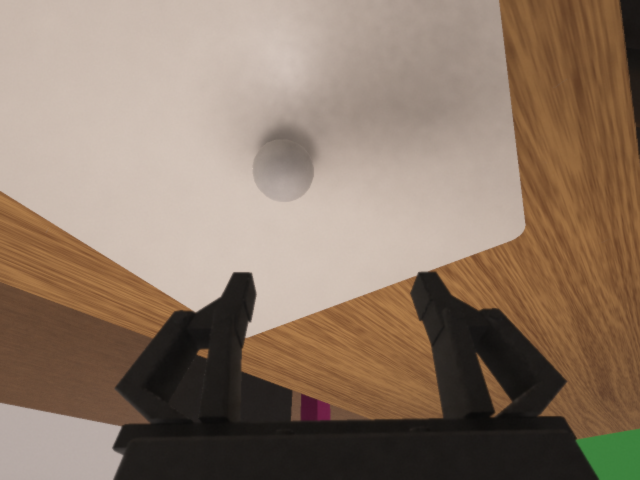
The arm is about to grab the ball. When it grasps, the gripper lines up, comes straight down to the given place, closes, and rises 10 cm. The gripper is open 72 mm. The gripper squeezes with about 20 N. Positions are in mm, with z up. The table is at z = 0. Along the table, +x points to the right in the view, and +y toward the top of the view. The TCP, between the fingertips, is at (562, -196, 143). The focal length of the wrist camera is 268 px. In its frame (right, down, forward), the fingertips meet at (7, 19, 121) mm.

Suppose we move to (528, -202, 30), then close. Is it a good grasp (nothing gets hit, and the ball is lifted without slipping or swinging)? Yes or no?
Yes

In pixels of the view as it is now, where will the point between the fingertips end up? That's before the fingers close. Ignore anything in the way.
(282, 175)

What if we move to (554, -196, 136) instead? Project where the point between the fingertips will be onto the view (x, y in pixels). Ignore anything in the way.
(317, 271)

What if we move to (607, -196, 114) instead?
(416, 239)

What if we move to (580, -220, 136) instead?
(366, 302)

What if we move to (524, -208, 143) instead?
(255, 299)
